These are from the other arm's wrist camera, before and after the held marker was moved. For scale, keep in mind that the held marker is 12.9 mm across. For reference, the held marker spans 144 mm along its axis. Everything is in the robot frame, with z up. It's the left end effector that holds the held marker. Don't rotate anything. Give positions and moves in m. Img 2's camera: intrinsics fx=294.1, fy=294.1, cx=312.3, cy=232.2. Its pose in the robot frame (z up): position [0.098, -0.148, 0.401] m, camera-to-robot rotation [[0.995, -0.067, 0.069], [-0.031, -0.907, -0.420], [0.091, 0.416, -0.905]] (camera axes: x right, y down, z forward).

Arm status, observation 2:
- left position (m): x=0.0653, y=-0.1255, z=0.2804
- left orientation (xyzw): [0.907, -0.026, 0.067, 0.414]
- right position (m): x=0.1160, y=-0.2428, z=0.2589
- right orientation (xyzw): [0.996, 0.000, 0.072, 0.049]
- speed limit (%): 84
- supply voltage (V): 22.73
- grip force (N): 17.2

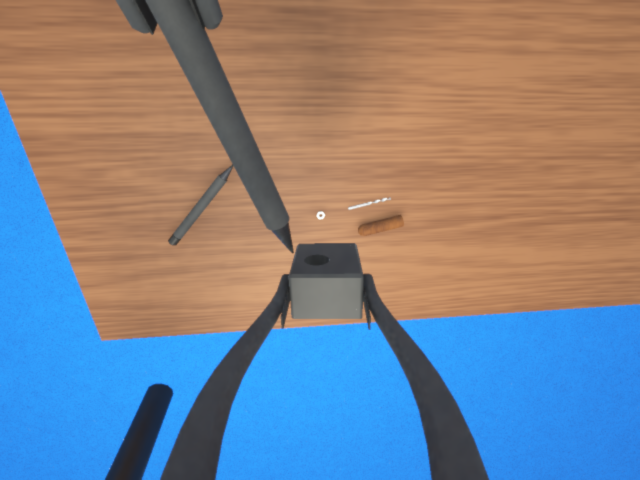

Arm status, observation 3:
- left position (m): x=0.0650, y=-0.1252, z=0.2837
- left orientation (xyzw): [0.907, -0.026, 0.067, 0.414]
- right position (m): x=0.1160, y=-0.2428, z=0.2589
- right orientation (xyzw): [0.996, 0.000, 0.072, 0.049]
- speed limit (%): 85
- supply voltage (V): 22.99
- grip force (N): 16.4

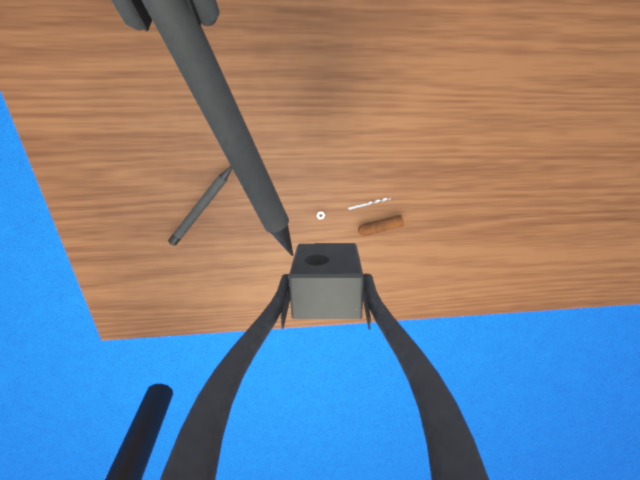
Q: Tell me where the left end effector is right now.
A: x=0.0650, y=-0.1252, z=0.2837
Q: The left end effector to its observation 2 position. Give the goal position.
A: x=0.0653, y=-0.1255, z=0.2804
